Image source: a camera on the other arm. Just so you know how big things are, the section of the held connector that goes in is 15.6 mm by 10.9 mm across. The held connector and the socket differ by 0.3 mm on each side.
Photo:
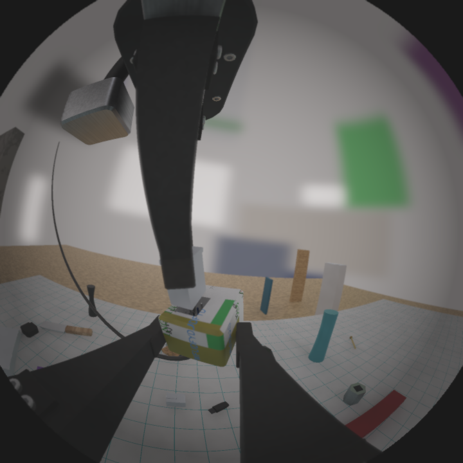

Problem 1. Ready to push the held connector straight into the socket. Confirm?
No. Tilt the held connector's tail end 7° to the far side, pivoting on its leading end. Move the held connector 1.3 mm right and 1.7 mm to the near side. Then slide it straight in.

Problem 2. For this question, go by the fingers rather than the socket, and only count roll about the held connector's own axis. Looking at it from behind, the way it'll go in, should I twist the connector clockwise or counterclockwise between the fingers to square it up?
counterclockwise

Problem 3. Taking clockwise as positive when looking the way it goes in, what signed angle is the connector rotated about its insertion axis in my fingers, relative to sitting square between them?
29°

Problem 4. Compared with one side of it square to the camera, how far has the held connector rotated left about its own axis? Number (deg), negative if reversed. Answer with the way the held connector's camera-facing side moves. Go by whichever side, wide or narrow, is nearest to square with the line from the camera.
34
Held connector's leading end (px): (189, 297)
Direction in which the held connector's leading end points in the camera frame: [0.02, 0.96, 0.28]
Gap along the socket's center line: 3.0 mm
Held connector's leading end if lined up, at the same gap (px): (192, 299)
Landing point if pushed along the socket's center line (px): (190, 302)
